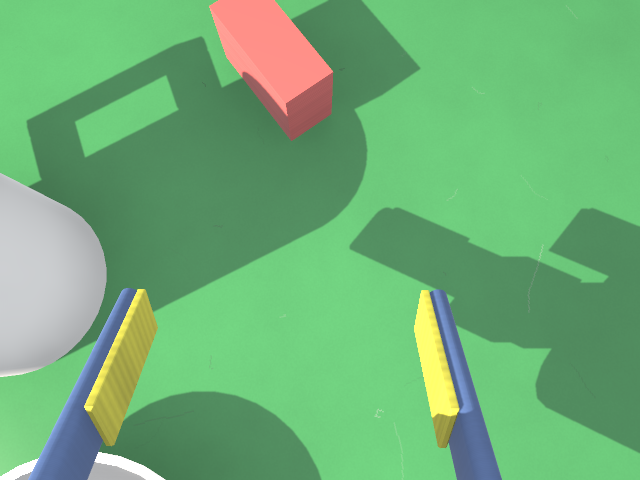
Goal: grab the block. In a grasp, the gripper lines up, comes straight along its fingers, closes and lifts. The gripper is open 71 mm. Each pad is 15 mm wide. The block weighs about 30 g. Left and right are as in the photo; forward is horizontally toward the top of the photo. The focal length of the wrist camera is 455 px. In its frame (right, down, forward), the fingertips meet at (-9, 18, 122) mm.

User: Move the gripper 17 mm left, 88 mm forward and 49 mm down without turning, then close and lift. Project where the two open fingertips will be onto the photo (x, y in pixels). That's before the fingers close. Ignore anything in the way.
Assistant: (169, 100) and (341, 101)

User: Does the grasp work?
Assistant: Yes.
